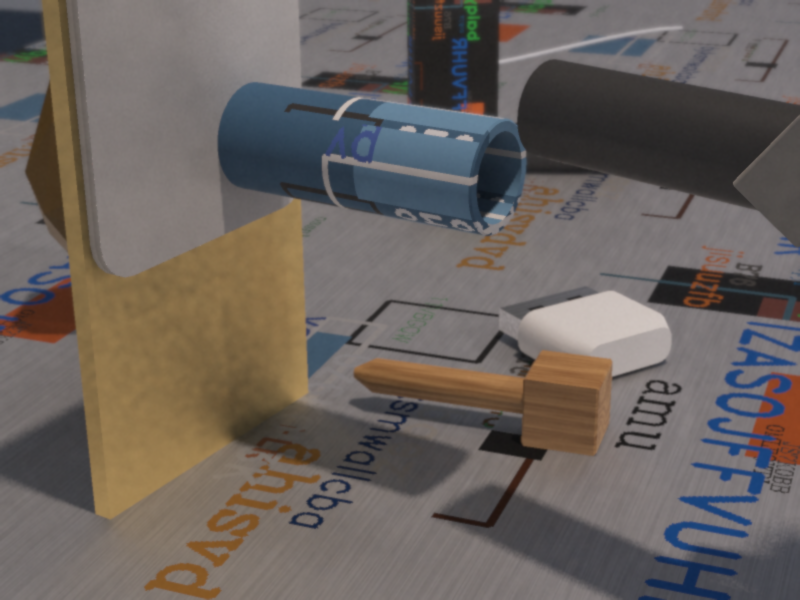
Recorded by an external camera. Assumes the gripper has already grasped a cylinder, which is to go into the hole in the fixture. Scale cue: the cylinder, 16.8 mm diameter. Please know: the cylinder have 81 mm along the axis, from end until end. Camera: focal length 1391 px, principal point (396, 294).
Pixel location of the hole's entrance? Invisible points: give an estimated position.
(499, 178)

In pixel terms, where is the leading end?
(547, 108)

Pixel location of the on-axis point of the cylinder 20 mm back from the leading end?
(646, 129)

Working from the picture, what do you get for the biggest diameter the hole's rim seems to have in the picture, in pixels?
94

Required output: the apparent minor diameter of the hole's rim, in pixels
42

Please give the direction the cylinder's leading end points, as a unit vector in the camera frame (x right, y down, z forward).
[-0.73, -0.26, 0.63]

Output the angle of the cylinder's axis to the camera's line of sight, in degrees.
54.8

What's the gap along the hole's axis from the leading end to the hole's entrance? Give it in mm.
12.8 mm

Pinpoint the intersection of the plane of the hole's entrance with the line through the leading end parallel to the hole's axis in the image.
(482, 99)

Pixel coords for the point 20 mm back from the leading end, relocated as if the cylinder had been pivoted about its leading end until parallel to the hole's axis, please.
(657, 123)

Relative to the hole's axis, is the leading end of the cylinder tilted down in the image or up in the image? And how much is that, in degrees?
3.8° up

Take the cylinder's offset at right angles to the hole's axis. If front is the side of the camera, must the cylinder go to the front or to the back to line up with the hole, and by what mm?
To the back, 11.6 mm.

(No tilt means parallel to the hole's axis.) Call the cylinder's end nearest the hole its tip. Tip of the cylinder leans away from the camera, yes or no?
Yes

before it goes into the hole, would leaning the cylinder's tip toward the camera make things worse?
no
